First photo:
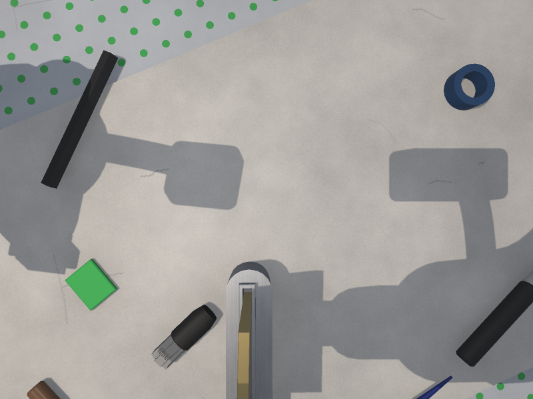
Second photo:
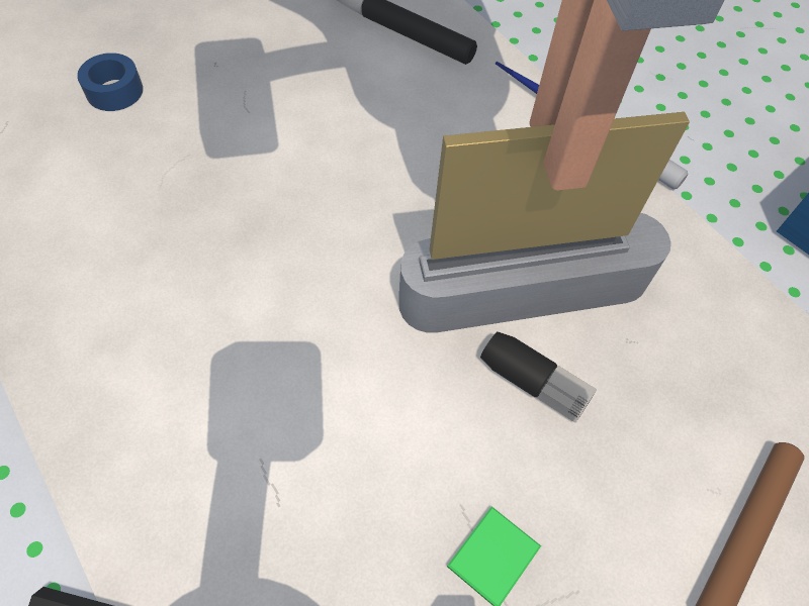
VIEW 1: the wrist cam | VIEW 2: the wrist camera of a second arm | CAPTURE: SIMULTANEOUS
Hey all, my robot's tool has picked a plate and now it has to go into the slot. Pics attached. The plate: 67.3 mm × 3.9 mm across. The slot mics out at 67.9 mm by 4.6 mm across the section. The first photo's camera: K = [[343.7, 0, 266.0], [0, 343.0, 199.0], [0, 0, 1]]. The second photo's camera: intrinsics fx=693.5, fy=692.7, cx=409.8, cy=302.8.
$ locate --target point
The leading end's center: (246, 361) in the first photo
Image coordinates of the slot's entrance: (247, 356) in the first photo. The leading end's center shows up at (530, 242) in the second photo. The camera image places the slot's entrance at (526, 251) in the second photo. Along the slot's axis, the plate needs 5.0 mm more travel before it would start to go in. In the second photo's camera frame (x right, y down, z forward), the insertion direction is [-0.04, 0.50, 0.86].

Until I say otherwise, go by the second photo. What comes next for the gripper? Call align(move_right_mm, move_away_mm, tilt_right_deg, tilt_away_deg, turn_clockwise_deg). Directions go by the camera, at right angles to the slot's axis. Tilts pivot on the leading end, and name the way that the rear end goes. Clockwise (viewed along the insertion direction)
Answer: align(-0.3, 0.0, 0, 0, -1)
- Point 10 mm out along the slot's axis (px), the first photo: (246, 365)
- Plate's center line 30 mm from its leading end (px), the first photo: (244, 395)
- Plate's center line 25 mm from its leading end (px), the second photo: (546, 194)
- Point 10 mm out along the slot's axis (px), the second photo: (532, 233)
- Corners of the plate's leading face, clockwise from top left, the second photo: (429, 250), (624, 226), (628, 235), (431, 259)
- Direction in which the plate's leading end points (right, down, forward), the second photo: [-0.05, 0.50, 0.86]
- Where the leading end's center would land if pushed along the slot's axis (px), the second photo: (527, 251)
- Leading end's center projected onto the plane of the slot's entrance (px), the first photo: (247, 356)
